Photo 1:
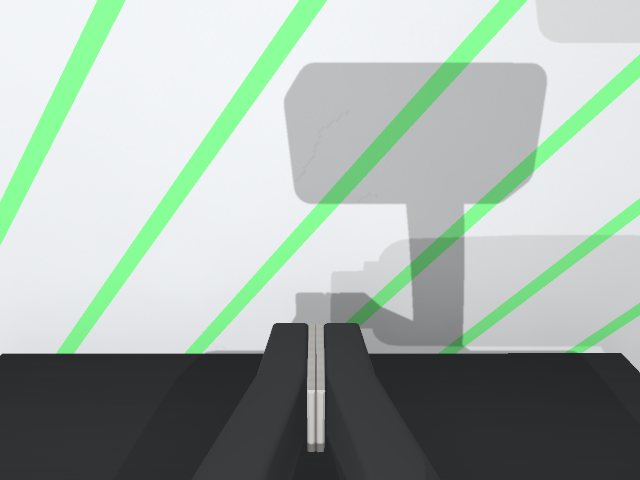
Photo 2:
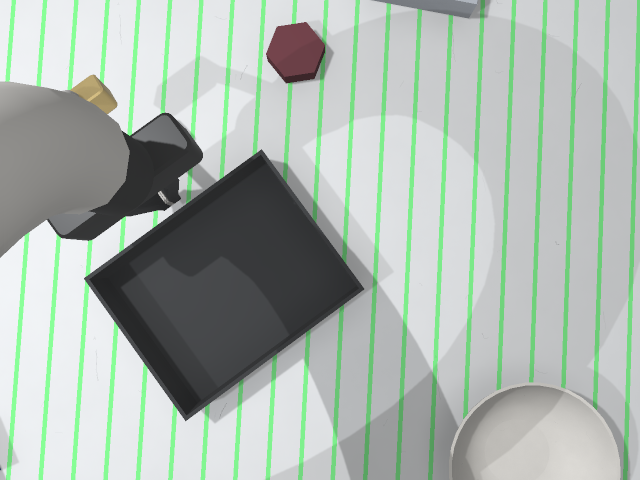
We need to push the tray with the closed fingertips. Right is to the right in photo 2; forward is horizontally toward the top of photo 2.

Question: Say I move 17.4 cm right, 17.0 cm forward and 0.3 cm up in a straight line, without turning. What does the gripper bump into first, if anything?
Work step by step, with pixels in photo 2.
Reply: Path of the gripper's tip: (167, 197) to (332, 37)
Height above the table: 2.4 cm to 2.7 cm
Nothing is in the way.
Answer: Nothing
